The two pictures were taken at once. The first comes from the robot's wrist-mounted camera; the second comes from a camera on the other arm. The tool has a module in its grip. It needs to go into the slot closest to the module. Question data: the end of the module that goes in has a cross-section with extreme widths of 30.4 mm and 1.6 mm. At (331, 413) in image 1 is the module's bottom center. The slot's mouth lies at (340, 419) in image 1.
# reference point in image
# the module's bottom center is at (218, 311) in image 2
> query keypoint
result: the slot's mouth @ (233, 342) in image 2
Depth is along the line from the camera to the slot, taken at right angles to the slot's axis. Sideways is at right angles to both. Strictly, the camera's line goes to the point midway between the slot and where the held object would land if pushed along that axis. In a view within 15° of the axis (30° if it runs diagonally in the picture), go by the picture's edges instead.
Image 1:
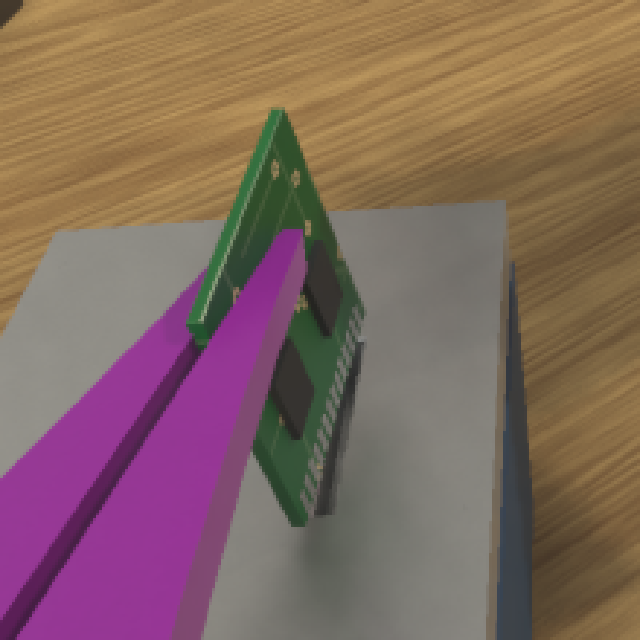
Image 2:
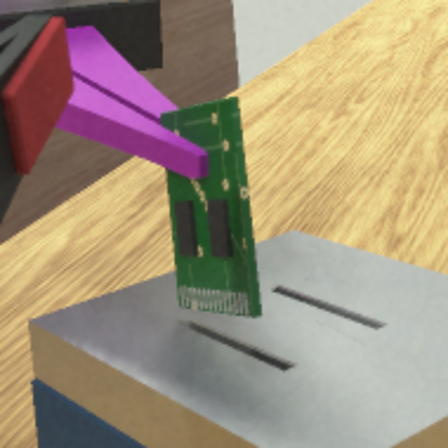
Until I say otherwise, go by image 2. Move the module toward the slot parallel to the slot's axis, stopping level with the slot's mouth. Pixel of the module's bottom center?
(220, 336)
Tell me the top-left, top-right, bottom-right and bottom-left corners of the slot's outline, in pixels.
(179, 322), (189, 318), (294, 365), (284, 369)
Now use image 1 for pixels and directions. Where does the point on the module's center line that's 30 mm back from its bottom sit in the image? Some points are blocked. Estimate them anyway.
(258, 249)
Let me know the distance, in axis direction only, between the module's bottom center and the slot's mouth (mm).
4.7 mm
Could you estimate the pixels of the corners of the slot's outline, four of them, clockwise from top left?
(346, 339), (363, 338), (332, 512), (313, 514)
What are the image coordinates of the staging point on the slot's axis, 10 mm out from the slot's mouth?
(330, 357)
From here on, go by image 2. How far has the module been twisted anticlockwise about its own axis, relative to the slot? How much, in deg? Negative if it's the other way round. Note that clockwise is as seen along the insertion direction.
-8.4
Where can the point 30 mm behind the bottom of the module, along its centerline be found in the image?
(200, 143)
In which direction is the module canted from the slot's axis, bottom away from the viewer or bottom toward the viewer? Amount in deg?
Toward, 13.8°
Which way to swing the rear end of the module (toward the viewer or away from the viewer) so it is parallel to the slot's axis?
Toward
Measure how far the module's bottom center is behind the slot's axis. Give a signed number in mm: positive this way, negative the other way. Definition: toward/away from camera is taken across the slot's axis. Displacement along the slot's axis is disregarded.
+3.3
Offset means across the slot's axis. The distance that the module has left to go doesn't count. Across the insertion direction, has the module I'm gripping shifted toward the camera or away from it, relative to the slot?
It has shifted away from the camera.
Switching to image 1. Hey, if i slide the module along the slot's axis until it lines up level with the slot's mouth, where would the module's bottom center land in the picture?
(336, 442)
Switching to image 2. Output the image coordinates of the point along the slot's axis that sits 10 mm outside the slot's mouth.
(229, 288)
